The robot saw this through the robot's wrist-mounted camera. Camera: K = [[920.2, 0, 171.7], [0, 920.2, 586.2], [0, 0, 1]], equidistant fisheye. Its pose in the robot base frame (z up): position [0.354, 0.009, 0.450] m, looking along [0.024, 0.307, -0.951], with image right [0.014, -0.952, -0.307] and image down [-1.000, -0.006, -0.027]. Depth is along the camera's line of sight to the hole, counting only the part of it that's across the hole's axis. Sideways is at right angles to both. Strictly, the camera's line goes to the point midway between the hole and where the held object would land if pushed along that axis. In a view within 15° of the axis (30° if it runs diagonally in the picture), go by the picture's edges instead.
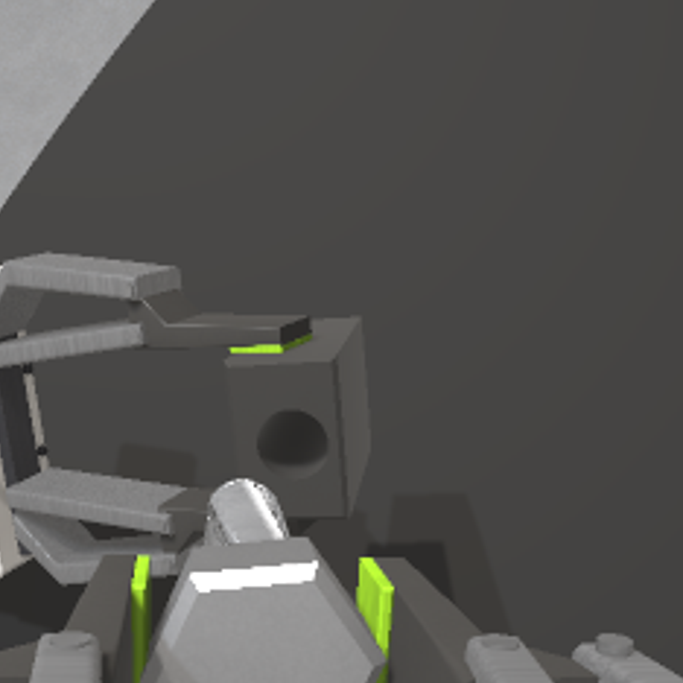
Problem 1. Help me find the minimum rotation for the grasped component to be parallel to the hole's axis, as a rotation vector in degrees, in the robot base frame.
[-13, -8, -6]
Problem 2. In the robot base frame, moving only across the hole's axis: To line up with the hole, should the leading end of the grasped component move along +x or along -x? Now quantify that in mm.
10 mm +x
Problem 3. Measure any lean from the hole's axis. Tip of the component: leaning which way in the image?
Left
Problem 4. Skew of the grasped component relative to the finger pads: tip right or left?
right
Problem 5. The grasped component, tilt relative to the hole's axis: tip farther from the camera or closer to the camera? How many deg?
15° farther
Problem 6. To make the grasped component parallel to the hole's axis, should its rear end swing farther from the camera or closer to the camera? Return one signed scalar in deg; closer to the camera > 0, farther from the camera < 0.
-15
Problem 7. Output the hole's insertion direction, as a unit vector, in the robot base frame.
[0.44, 0.00, -0.90]
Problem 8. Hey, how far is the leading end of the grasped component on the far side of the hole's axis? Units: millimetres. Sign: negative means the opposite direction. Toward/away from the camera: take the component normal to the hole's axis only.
14
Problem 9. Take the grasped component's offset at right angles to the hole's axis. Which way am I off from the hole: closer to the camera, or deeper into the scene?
Deeper into the scene.
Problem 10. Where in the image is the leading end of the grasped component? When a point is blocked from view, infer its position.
(243, 514)
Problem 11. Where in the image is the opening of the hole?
(292, 444)
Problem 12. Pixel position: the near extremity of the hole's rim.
(310, 415)
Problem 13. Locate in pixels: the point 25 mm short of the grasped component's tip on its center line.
(245, 534)
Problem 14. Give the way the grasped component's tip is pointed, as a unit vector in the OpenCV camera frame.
[0.05, -0.27, 0.96]
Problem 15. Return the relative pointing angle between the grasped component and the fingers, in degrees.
2
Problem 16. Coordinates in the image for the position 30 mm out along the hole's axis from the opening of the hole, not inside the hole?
(273, 476)
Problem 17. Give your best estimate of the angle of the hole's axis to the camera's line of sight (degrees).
19
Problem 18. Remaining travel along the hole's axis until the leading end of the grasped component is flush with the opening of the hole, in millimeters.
Can't tell exactly at this size: roughly 14 to 42 mm. A closer look would settle it.
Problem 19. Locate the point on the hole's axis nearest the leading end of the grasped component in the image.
(274, 475)
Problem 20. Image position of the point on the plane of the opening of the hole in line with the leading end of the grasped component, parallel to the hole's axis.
(264, 480)
